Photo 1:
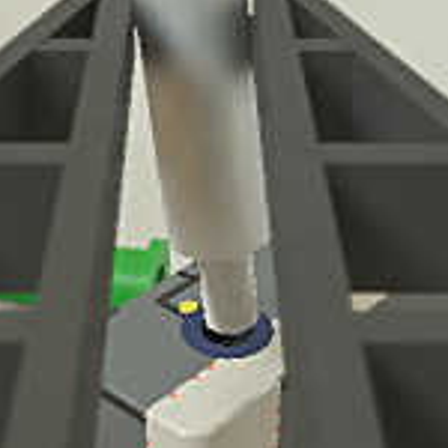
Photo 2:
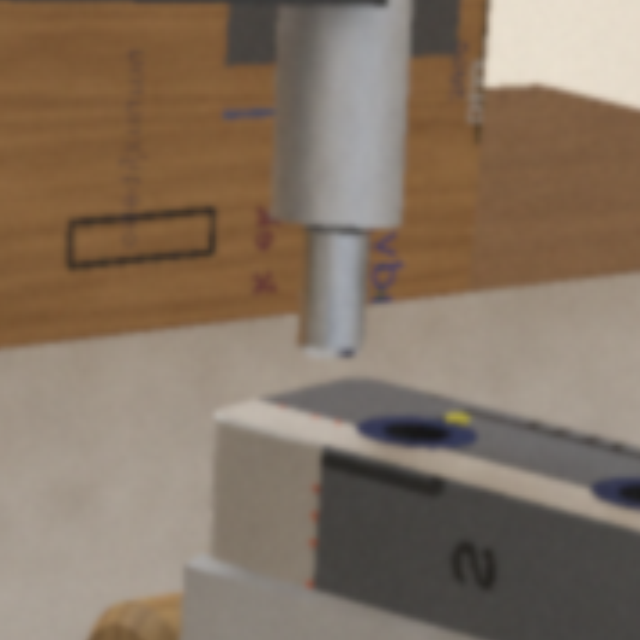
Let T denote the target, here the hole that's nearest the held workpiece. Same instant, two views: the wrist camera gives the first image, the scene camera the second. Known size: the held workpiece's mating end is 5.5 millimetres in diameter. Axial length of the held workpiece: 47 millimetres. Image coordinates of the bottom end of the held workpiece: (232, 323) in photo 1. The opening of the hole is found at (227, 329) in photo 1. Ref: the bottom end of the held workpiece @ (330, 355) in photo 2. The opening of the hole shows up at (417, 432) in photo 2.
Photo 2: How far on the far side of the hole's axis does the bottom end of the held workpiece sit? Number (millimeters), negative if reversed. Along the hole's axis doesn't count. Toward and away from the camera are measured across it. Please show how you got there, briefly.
Photo 2: leading end at (330, 355), hole at (417, 432)
Photo 1: leading end at (232, 323), hole at (227, 329)
Let g be the gap along the axis, d the offset away from photo 2's camera, and s the offset to the right in photo 2
s ≈ -7.6 mm
In photo 2 it looks 5.7 mm out along the axis: 0.97 g + 0.26 d = 5.7
In photo 1 it looks 0.6 mm across the axis (right is positive): -1.0 d + 0.06 s = 0.6
Solving: g = 6.2 mm, d = -1.1 mm
Answer: -1.1
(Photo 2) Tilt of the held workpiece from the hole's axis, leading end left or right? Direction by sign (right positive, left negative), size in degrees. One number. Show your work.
Leading end at (330, 355)
20 mm back along its center line: (340, 109)
If it were straight, that would be at (344, 113)
The difference has a component of 4.9 px left
At about 12.4 px/mm, that's 4.9 / 12.4 = 0.4 mm
Its back end leans asin(0.4 / 20) = 1° that way, so its leading end points right
Answer: 1
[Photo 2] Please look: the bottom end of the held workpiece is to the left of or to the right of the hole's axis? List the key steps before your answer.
Leading end at (330, 355), hole at (417, 432)
Gap along the axis ≈ 6.2 mm
Pushed straight in, it lands at (325, 429)
Its miss has a component of 91.7 px left
Scale that way ≈ 12.0 px/mm
Offset = 91.7 / 12.0 = 7.6 mm
Answer: left
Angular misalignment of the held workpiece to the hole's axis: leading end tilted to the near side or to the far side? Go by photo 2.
near side
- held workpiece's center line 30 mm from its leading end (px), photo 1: (198, 57)
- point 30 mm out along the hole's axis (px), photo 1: (231, 80)
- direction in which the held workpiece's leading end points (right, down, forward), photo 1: [0.12, 0.94, 0.33]
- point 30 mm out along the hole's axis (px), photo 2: (442, 72)
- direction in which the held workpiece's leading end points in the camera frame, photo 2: [-0.06, 0.98, 0.21]
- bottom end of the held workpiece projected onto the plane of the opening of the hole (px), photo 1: (231, 374)
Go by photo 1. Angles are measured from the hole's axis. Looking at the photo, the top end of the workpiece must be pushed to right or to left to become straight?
right
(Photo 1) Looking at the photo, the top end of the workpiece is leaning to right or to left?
left
